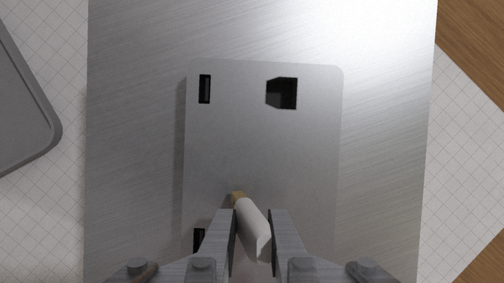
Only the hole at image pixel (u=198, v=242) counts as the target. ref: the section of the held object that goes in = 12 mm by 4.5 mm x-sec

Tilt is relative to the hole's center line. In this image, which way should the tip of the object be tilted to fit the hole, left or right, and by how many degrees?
Right, 14 degrees
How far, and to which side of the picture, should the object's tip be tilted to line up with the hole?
14° to the right
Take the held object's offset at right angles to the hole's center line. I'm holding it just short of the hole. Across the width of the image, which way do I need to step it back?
To the left.
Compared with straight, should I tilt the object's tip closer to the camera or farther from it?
Farther from the camera.
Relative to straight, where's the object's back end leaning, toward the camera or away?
It's leaning away from the camera.
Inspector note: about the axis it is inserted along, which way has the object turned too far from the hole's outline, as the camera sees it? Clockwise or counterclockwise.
counterclockwise
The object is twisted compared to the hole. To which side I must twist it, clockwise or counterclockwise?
Clockwise
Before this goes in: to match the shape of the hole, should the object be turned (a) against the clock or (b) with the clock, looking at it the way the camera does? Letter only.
b
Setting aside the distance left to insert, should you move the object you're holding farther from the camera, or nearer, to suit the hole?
Farther
